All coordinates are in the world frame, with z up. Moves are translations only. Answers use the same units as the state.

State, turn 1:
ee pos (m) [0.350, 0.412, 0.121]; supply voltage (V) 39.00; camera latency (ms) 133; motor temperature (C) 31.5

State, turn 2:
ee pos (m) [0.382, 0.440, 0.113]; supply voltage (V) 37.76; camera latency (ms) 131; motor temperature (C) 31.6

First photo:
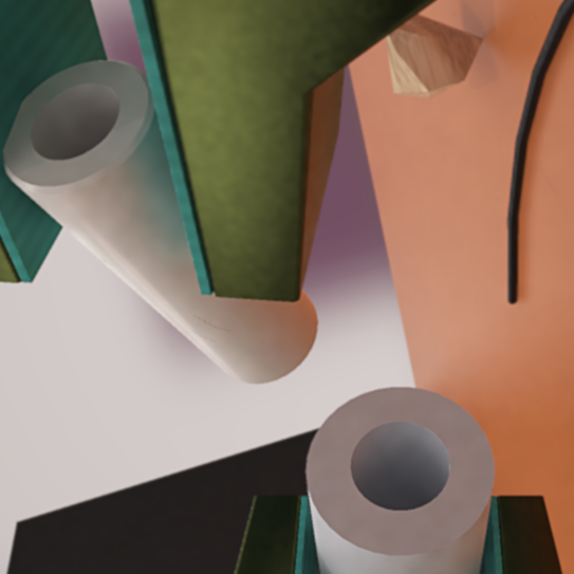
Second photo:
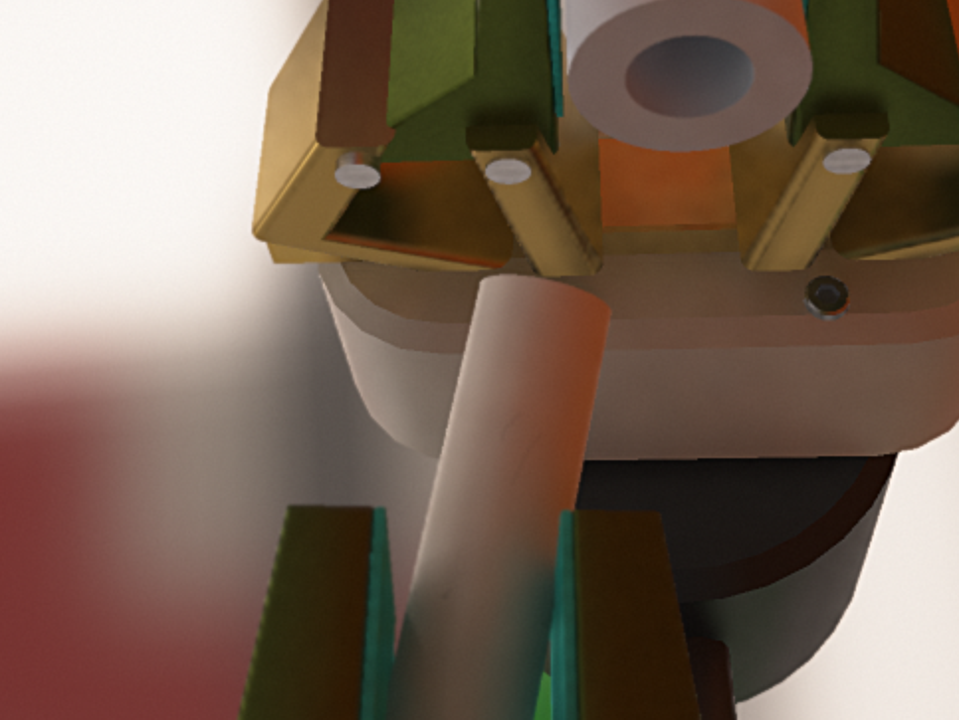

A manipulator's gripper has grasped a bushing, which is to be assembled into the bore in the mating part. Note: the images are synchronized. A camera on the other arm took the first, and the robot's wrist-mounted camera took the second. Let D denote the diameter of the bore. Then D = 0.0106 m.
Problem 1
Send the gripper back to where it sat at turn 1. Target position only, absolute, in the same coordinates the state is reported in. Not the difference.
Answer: [0.350, 0.412, 0.121]
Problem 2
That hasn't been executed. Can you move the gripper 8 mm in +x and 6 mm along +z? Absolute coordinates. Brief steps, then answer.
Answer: Now at [0.382, 0.440, 0.113]
Move by [0.008, 0.000, 0.006]
x: 0.382 + 0.008 = 0.390
y: 0.440 + 0.000 = 0.440
z: 0.113 + 0.006 = 0.119
Answer: [0.390, 0.440, 0.119]
